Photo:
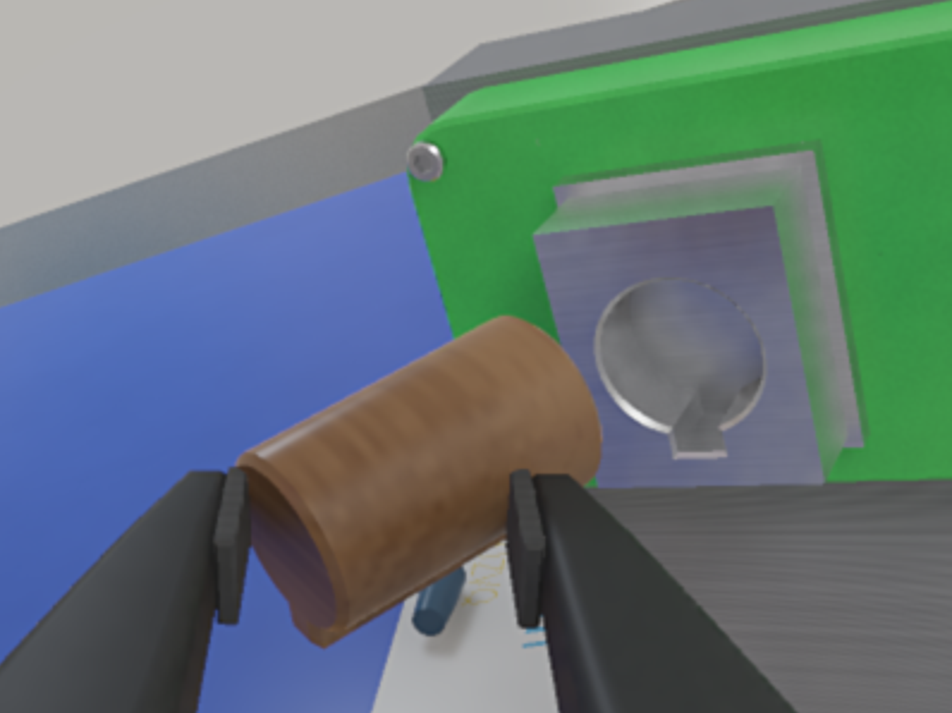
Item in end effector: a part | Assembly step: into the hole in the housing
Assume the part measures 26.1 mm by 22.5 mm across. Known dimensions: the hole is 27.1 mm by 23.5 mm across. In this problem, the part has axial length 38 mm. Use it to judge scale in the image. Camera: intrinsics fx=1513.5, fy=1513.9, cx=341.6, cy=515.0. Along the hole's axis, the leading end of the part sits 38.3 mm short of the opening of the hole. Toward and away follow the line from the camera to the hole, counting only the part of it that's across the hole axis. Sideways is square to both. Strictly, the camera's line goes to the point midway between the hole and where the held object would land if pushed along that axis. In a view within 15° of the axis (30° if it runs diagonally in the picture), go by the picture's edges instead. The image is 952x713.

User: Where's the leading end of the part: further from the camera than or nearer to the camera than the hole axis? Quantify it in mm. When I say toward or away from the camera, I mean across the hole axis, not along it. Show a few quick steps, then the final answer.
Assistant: Leading end at [543, 399], hole at [678, 359]
Gap along the axis ≈ 38.3 mm
Pushed straight in, it lands at [649, 268]
Its miss has a component of 57.1 px nearer to the camera
Scale that way ≈ 6.32 px/mm
Offset = 57.1 / 6.32 = 9.0 mm
Answer: 9.0 mm nearer
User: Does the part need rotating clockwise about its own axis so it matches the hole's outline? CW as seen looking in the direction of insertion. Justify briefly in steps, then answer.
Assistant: Across its leading end, its midline runs from [538, 315] to [548, 475]
Matched to the hole, that would run from [518, 307] to [567, 486]
So it's rolled about 17° clockwise
Answer: no
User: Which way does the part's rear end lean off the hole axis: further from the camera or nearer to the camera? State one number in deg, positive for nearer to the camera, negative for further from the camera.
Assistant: -21
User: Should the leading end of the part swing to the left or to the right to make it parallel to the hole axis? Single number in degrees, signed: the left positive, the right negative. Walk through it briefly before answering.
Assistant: Leading end at [543, 399]
30 mm back along its center line: [338, 516]
If it were straight, that would be at [436, 533]
The difference has a component of 94.4 px to the left
At about 9.21 px/mm, that's 94.4 / 9.21 = 10.2 mm
Its rear end leans asin(10.2 / 30) = 20° that way, so its leading end points to the right
Answer: 20
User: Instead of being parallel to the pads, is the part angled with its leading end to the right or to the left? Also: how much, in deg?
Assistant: 53° right
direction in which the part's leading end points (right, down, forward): [0.81, -0.46, 0.35]
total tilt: 29°
